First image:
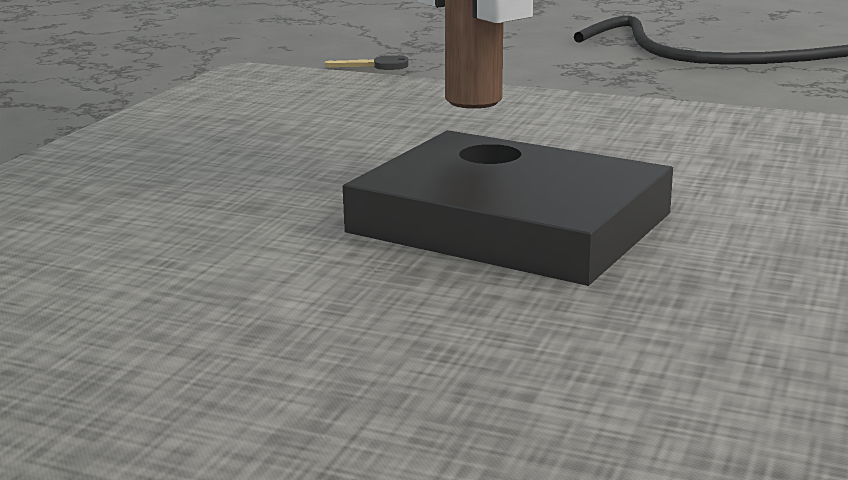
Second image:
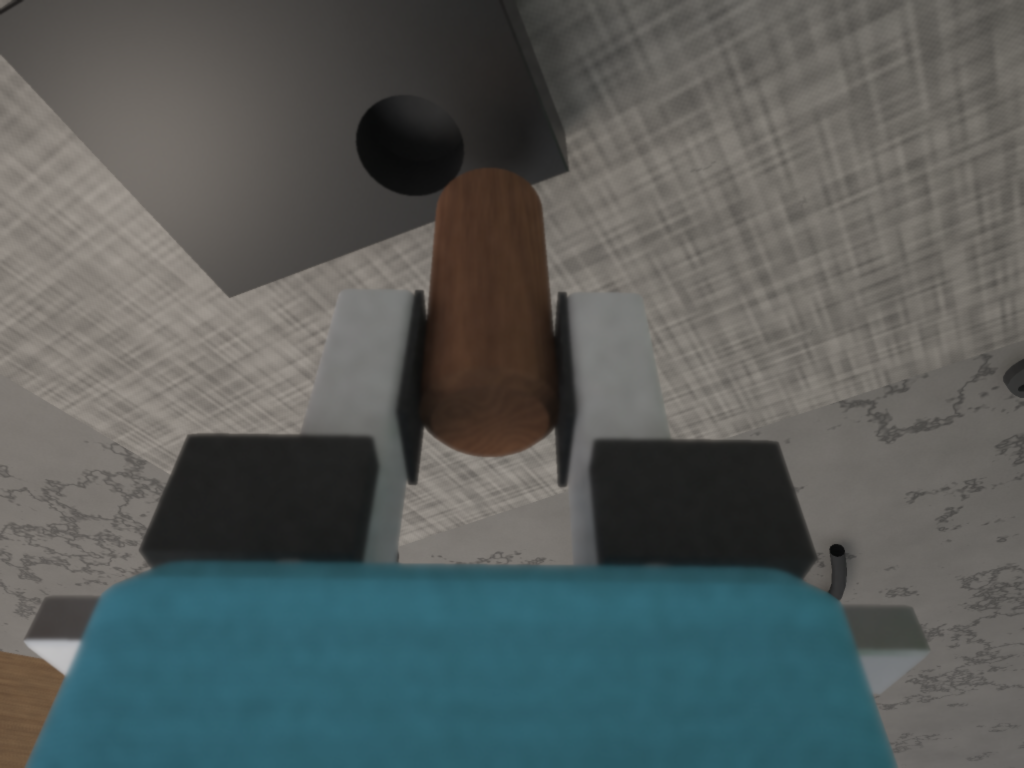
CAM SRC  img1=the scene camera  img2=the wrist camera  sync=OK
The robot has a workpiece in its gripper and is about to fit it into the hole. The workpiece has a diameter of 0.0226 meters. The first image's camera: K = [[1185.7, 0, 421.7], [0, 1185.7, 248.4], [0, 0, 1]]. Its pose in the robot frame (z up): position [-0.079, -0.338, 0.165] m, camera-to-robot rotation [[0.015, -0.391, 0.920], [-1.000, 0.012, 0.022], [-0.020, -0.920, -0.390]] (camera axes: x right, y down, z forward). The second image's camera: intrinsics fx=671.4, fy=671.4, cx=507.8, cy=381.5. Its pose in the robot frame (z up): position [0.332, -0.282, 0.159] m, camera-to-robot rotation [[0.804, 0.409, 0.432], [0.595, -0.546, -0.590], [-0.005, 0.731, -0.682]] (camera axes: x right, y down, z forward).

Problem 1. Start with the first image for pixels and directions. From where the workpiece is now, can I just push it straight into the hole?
No. Swing the workpiece's rear end 2° toward the camera, pivoting on its tip. Shift the workpiece 6.5 mm right and 17.8 mm toward the camera. Then slide it straight in.
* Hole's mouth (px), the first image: (490, 153)
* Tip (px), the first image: (473, 102)
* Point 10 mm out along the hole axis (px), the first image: (490, 129)
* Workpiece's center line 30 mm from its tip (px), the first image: (474, 27)
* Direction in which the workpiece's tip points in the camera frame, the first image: [0.01, 0.94, 0.35]
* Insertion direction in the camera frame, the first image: [0.02, 0.92, 0.39]
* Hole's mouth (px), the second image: (410, 148)
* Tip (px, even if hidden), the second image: (489, 210)
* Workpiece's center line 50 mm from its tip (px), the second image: (490, 386)
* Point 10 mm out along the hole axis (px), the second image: (405, 171)
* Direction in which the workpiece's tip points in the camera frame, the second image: [-0.02, -0.75, 0.66]
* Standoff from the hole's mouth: 15.4 mm
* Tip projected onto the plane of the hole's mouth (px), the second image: (491, 172)
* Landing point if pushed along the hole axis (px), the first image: (473, 139)
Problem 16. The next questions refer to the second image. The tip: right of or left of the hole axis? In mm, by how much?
Right, 18.7 mm
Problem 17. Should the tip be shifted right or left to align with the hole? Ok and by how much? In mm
Left, 18.7 mm
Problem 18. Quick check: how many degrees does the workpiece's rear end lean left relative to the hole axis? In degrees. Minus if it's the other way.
-2
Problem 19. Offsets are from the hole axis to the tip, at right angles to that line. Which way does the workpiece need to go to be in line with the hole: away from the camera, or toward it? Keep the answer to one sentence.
It needs to go toward the camera.
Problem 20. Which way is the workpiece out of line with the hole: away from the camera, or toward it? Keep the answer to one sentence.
It is out of line away from the camera.
